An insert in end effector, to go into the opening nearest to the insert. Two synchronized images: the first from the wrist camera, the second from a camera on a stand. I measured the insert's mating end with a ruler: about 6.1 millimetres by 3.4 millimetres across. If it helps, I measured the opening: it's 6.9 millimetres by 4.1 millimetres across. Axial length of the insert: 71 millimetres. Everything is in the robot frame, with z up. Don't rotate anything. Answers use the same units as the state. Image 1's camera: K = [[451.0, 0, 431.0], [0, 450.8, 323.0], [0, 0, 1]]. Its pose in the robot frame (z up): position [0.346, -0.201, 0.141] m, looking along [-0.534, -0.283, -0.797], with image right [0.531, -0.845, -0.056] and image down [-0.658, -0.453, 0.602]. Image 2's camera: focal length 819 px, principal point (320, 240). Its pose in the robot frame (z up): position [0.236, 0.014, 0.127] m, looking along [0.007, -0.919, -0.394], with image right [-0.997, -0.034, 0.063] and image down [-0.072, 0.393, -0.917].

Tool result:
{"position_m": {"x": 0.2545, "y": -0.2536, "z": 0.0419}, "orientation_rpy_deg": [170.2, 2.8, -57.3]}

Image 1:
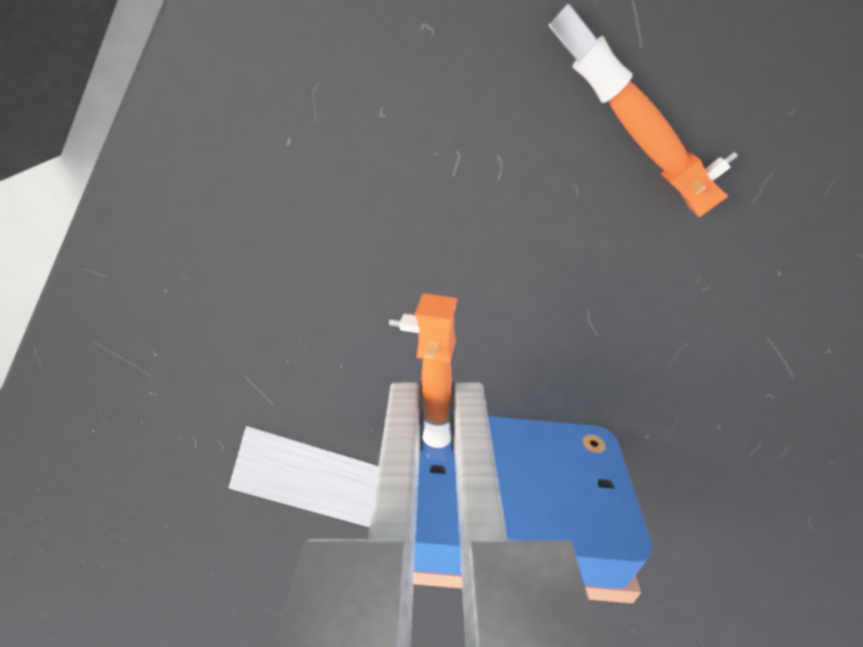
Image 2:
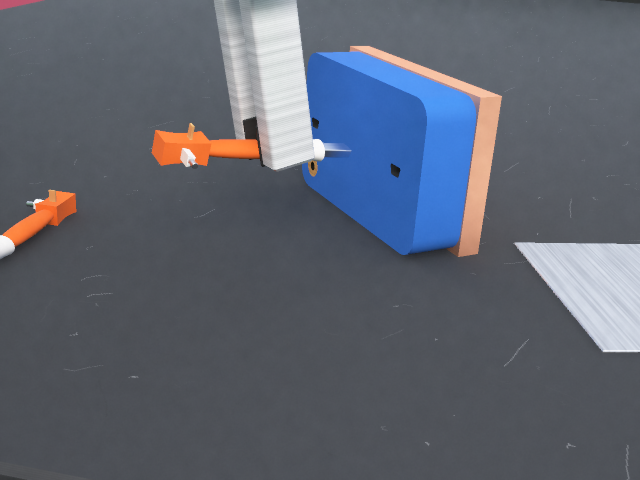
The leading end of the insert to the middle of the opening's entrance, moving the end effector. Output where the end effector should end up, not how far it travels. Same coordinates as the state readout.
{"x": 0.2355, "y": -0.2654, "z": 0.0318}
